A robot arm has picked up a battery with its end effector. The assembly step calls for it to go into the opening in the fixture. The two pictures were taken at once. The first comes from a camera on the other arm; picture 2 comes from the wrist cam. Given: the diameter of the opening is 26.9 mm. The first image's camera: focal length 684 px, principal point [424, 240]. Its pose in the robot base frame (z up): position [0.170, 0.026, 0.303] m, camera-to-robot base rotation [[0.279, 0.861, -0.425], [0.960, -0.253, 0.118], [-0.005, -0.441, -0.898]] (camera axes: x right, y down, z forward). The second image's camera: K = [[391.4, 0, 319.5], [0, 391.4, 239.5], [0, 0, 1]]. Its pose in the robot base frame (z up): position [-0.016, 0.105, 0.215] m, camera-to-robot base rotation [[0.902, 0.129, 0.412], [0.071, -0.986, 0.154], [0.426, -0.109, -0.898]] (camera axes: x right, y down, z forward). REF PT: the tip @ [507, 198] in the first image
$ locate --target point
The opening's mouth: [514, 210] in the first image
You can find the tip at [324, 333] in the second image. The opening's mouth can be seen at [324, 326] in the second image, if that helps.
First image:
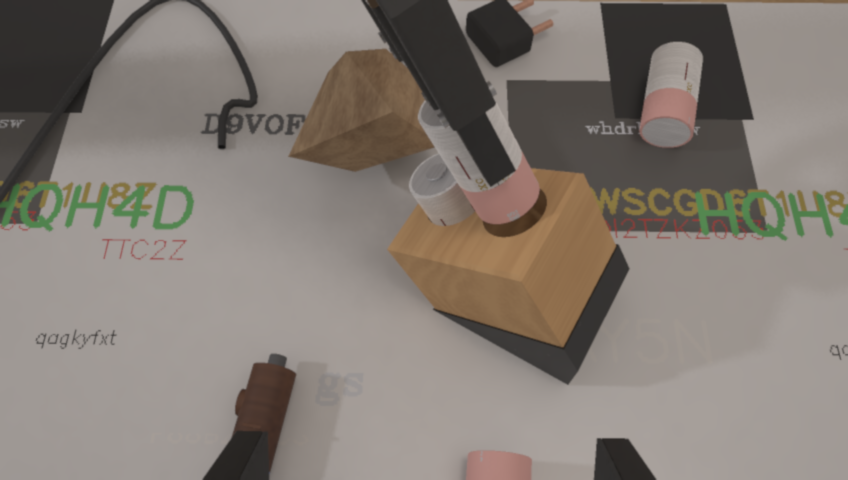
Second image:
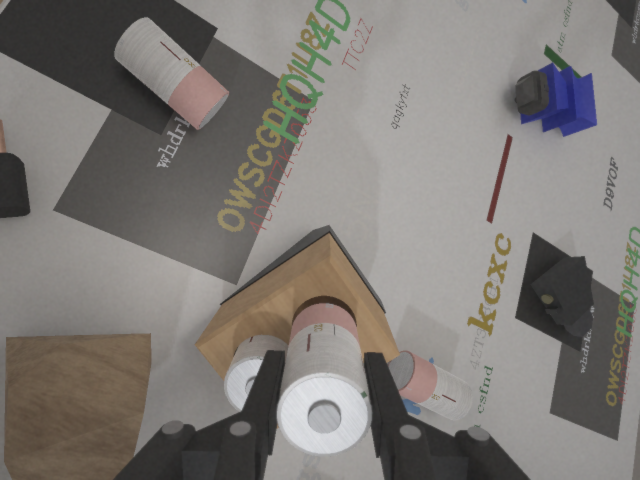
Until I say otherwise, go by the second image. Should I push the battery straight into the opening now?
Yes. It's lined up and straight, so guide it straight in.
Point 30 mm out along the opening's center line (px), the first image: [483, 157]
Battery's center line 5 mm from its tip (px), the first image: [502, 189]
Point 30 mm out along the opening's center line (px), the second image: [324, 364]
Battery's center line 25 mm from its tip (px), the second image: [324, 367]
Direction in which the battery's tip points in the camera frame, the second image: [0.01, -0.21, 0.98]
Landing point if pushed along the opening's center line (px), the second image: [324, 326]
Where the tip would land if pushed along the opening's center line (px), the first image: [514, 210]
